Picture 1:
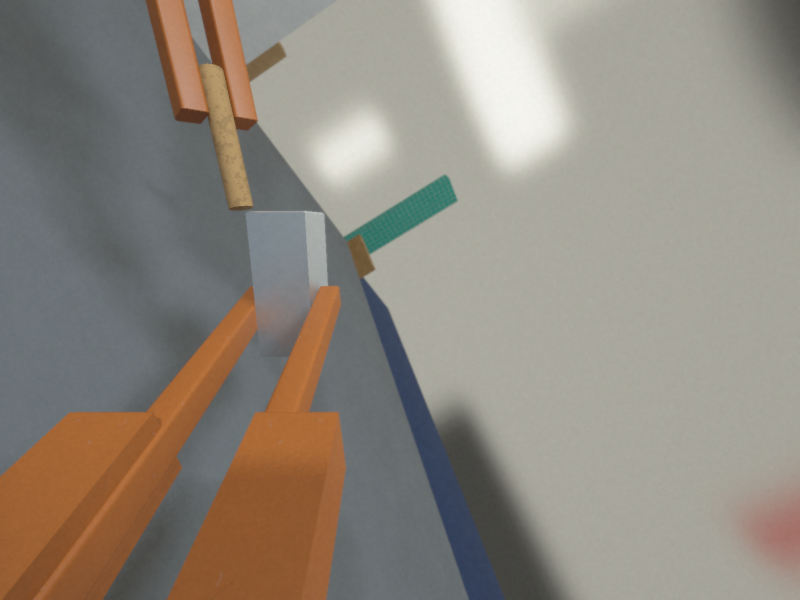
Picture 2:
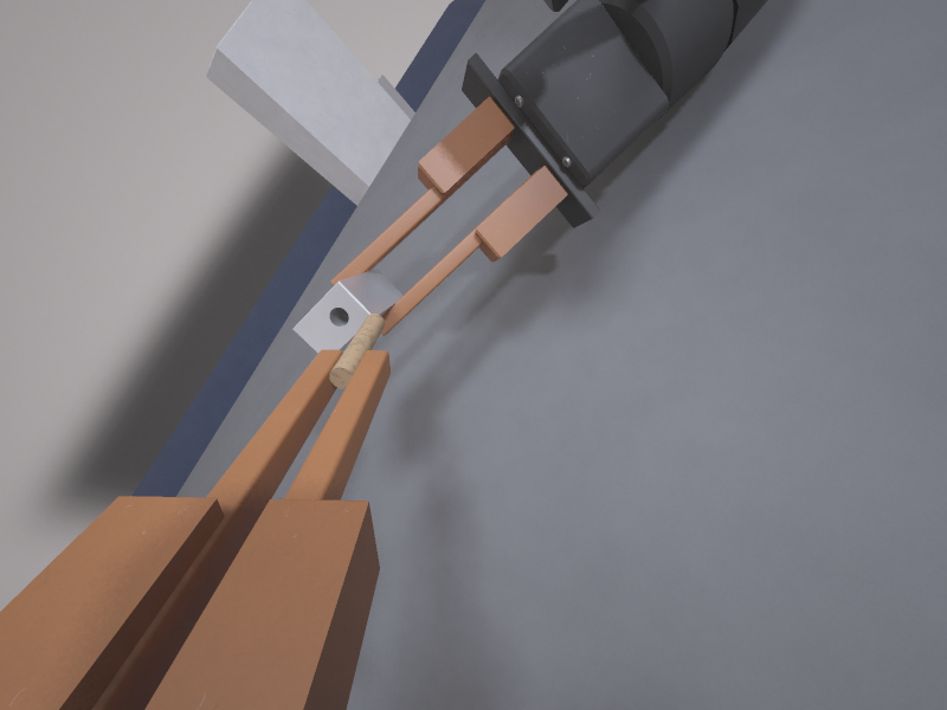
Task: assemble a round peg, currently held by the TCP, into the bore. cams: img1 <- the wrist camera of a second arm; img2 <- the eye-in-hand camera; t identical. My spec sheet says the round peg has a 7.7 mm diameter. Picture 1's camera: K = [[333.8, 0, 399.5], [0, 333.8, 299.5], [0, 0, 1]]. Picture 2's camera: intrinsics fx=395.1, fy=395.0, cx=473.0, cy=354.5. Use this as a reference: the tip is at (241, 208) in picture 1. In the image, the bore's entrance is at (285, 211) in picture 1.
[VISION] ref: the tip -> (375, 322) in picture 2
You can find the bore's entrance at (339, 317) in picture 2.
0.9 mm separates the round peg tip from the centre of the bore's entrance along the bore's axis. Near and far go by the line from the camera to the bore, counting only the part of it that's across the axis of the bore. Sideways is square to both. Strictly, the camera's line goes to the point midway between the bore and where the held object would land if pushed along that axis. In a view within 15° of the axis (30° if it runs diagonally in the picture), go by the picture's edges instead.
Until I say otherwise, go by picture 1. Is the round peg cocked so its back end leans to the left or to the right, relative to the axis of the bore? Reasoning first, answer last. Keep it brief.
Tip at (241, 208)
30 mm back along its center line: (220, 114)
If it were straight, that would be at (231, 110)
The difference has a component of 12.7 px to the left
At about 3.5 px/mm, that's 12.7 / 3.5 = 3.6 mm
Its back end leans asin(3.6 / 30) = 7° that way, so its tip points to the right
Answer: Left
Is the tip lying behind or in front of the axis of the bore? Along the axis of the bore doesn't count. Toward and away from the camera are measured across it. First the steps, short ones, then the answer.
Picture 1: tip at (241, 208), bore at (285, 211)
Picture 2: tip at (375, 322), bore at (339, 317)
Let g be the gap along the axis, d the offset away from picture 1's camera, and s the offset to the right in picture 1
s ≈ -14.3 mm
In picture 1 it looks 1.0 mm out along the axis: 1.0 g - 0.02 d = 1.0
In picture 2 it looks -11.0 mm out along the axis: 0.43 g + 0.73 d + 0.53 s = -11.0
Solving: g = 0.9 mm, d = -5.2 mm
Answer: In front
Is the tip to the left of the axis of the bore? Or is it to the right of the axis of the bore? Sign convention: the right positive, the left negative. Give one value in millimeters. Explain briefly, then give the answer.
Tip at (241, 208), bore at (285, 211)
Gap along the axis ≈ 0.9 mm
Pushed straight in, it lands at (241, 210)
Its miss has a component of 43.7 px to the left
Scale that way ≈ 3.05 px/mm
Offset = 43.7 / 3.05 = 14.3 mm
Answer: -14.3
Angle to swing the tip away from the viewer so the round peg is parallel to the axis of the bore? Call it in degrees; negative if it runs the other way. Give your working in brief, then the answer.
Tip at (241, 208)
30 mm back along its center line: (220, 114)
If it were straight, that would be at (231, 110)
The difference has a component of 4.2 px away from the viewer
At about 0.98 px/mm, that's 4.2 / 0.98 = 4.3 mm
Its back end leans asin(4.3 / 30) = 8° that way, so its tip points toward the viewer
Answer: 8
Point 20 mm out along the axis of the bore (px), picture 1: (281, 153)
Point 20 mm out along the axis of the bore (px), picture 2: (317, 328)
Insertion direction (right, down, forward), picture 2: [0.06, -0.30, 0.95]
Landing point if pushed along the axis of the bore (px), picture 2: (375, 321)
